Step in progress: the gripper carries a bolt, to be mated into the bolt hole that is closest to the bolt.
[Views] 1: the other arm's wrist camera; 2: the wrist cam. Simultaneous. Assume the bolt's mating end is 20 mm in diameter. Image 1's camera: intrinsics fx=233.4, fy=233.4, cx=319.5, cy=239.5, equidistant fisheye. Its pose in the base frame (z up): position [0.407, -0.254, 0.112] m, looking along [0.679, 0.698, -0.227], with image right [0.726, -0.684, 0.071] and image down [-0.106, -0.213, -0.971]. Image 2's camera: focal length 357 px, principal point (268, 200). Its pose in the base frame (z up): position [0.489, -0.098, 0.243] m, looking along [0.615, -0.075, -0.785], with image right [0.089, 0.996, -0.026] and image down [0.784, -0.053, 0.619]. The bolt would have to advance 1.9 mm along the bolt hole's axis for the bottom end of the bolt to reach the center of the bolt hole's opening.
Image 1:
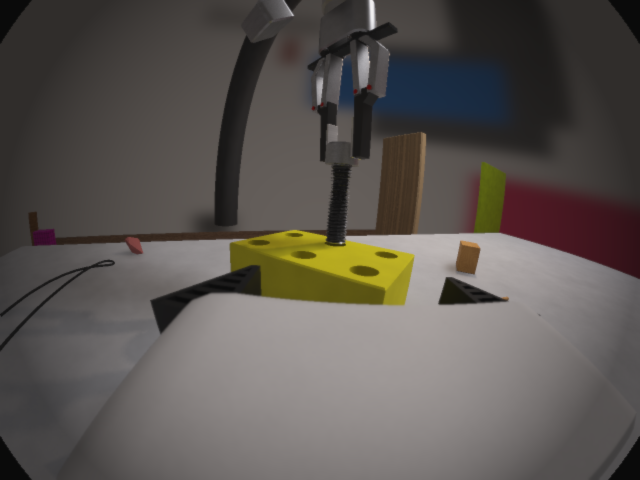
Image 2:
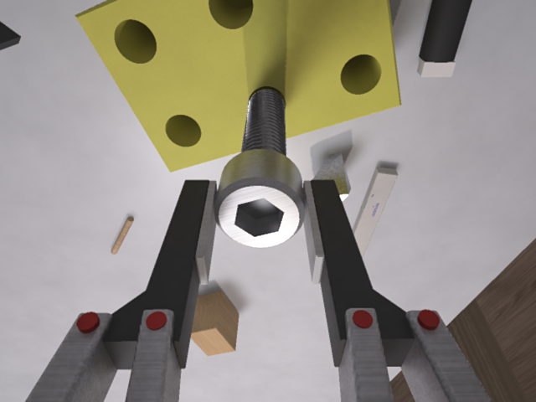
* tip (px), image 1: (335, 241)
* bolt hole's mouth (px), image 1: (335, 243)
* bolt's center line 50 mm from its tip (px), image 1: (340, 188)
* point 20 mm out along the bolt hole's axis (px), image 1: (337, 223)
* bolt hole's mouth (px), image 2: (266, 104)
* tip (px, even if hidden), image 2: (266, 106)
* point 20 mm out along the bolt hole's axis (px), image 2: (265, 121)
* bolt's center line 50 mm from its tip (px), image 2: (263, 154)
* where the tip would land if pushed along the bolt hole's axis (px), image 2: (266, 104)
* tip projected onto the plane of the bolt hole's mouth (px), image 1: (335, 243)

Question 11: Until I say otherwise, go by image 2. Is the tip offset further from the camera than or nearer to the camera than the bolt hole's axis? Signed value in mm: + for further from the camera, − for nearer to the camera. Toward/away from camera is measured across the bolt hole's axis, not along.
0.0

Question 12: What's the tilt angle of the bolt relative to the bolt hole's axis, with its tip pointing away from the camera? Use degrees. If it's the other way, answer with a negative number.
0

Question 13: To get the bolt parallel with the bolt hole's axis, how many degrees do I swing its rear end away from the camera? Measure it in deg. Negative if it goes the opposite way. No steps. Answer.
0

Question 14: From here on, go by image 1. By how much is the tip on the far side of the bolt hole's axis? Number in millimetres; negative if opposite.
0.0
